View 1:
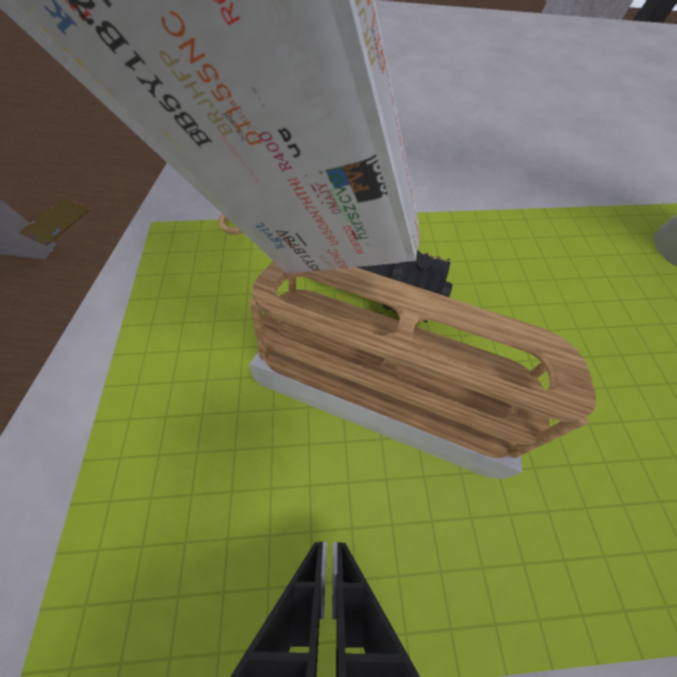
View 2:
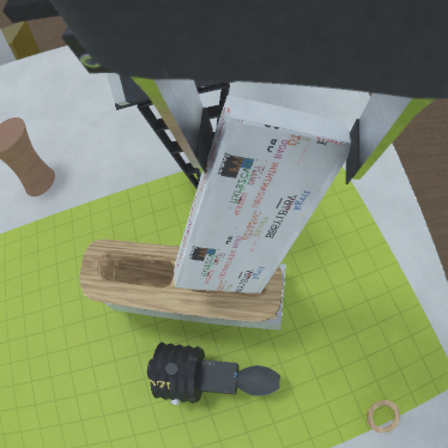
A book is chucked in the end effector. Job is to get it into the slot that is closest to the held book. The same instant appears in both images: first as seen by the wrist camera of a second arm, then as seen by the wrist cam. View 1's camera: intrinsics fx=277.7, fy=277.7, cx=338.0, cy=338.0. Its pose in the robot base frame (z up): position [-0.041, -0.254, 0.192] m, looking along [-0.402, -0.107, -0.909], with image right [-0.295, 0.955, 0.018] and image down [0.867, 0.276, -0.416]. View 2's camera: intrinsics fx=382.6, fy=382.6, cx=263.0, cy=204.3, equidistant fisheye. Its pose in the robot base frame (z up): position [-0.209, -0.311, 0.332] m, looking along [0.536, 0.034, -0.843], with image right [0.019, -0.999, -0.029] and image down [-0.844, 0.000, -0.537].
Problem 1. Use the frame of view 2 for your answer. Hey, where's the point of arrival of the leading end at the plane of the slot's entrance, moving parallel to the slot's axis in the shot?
(223, 283)

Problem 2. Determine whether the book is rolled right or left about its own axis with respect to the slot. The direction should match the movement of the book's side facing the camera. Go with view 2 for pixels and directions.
Right

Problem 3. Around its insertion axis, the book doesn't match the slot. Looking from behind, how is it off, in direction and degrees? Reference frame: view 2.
Counter-clockwise by 9°

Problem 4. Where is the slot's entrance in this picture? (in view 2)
(223, 279)

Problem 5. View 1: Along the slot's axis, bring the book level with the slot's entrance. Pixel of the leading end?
(340, 296)

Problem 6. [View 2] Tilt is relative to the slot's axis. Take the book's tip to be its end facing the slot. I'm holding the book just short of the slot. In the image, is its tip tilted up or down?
Down

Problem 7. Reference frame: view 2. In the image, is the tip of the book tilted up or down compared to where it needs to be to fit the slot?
down

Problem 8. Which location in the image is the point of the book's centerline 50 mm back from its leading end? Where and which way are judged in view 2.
(239, 232)

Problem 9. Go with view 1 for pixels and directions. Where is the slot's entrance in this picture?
(338, 300)

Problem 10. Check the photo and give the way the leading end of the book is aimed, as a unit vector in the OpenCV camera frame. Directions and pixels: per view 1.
[0.38, 0.30, 0.87]

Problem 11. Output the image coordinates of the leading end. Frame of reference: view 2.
(217, 279)

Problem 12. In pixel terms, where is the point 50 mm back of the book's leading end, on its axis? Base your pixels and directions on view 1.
(279, 137)

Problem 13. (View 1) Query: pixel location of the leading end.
(348, 249)

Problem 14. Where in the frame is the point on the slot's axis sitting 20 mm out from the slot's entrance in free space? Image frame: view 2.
(219, 275)

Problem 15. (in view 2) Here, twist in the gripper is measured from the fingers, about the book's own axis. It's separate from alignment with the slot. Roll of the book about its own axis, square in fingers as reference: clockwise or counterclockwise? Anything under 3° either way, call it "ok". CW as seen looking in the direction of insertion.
Counterclockwise

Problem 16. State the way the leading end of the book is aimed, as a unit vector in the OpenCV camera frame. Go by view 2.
[-0.33, 0.66, 0.67]

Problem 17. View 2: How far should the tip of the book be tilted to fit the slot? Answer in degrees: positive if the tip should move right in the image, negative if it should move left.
+22°

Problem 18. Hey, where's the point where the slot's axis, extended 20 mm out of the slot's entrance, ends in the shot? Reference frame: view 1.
(344, 265)

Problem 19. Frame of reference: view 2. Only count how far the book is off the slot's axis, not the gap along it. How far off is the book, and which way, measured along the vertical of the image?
3.3 mm toward the bottom

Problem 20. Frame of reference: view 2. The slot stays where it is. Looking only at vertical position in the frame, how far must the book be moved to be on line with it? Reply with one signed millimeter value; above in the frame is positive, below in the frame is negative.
+3.3 mm

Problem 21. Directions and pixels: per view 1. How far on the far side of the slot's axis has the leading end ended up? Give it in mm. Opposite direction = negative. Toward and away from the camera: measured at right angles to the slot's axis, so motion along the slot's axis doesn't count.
3.2

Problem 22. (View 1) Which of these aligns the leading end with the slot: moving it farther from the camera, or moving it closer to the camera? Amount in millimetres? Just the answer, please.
Closer, 3.2 mm

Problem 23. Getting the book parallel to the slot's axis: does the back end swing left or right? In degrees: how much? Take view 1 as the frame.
Right, 26°

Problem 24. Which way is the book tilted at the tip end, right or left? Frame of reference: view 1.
Right
